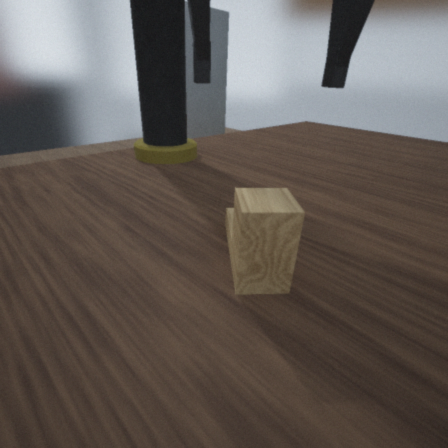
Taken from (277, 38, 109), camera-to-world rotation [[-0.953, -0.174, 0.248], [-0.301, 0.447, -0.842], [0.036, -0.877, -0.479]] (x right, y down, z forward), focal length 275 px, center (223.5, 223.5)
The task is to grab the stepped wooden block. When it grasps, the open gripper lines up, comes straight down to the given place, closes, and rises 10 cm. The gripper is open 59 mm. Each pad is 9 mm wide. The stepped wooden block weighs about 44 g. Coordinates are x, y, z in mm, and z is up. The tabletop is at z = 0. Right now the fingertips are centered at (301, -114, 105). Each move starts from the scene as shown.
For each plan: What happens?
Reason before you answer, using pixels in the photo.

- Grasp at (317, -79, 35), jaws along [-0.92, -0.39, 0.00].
Open fingertips: (154, 236) and (267, 234)
Their height above the table: 35 mm
Way in: a finger hits the stepped wooden block at (287, 210).
Answer: A finger hits the stepped wooden block on the way in.

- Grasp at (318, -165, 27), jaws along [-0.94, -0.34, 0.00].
Open fingertips: (210, 190) and (283, 191)
Their height above the table: 27 mm
Way in: clear.
Between the pads: nothing. They close 51 mm to the side of it.
Answer: The fingers miss it, and close on air.
